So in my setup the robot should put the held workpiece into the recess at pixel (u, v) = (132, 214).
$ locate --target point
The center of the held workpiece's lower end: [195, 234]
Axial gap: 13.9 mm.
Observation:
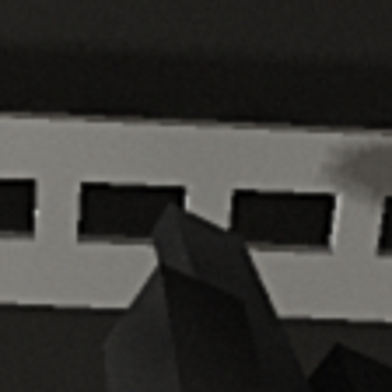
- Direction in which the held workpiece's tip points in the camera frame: [-0.03, -0.31, 0.95]
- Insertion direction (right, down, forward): [0.02, -0.31, 0.95]
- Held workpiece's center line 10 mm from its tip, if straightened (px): [203, 262]
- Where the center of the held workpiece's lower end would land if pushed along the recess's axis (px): [186, 199]
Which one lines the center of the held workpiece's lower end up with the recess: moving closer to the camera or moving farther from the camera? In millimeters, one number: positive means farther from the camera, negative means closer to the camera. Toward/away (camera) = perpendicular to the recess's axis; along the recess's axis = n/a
0.9
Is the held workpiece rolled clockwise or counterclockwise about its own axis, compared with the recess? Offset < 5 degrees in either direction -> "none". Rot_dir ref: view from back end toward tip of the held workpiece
Clockwise
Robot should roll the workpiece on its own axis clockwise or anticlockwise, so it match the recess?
anticlockwise
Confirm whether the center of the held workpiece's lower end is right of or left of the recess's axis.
Right
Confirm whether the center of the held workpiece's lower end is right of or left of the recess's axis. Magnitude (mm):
10.1 mm right
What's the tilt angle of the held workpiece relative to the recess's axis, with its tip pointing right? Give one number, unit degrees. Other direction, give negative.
-3
